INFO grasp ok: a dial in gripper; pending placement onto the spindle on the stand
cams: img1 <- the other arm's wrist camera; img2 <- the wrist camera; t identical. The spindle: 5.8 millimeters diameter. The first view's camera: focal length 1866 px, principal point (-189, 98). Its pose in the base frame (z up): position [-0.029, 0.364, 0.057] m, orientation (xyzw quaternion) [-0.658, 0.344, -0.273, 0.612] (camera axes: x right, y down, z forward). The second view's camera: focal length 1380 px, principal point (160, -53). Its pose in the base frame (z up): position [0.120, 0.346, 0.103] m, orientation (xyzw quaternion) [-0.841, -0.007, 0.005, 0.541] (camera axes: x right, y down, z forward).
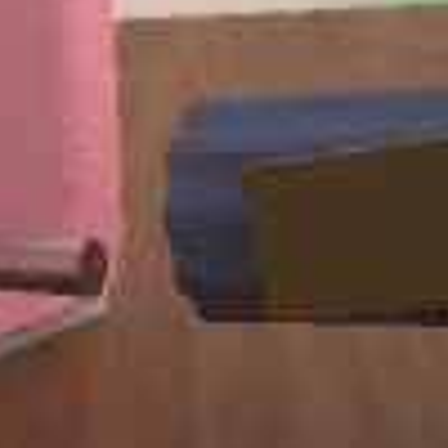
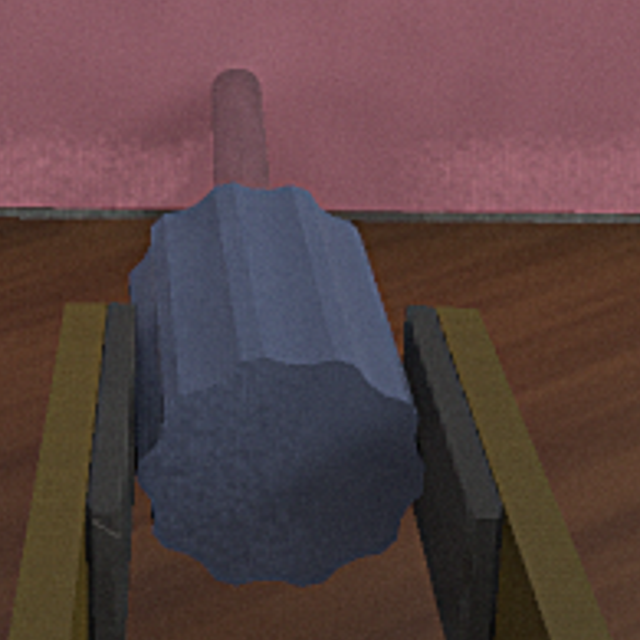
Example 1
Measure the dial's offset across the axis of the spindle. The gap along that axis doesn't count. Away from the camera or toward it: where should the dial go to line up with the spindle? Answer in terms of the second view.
Away from it
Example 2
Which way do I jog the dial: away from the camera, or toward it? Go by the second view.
away
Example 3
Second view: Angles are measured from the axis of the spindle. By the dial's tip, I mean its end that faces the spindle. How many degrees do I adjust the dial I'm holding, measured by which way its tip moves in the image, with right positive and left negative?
4°
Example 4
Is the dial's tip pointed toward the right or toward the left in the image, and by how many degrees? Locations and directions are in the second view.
Toward the left, 4°
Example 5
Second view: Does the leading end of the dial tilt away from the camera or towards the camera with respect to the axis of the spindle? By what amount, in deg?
away, 3°
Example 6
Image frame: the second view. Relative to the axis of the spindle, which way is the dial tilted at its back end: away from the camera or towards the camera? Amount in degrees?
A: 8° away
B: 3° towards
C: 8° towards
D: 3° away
B
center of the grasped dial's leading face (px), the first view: (209, 208)
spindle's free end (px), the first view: (93, 268)
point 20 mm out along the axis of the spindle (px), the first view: (288, 283)
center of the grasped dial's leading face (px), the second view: (250, 286)
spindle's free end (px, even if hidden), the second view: (246, 257)
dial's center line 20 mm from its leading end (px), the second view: (279, 449)
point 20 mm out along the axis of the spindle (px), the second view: (256, 406)
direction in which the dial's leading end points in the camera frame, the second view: [-0.04, -0.36, 0.93]
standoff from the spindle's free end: 12.7 mm
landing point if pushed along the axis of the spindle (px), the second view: (244, 199)
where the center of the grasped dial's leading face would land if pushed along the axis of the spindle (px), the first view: (87, 201)
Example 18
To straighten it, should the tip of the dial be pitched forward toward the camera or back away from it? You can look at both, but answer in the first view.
The tip should be pitched back away from the camera.
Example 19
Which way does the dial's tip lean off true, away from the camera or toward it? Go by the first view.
Toward
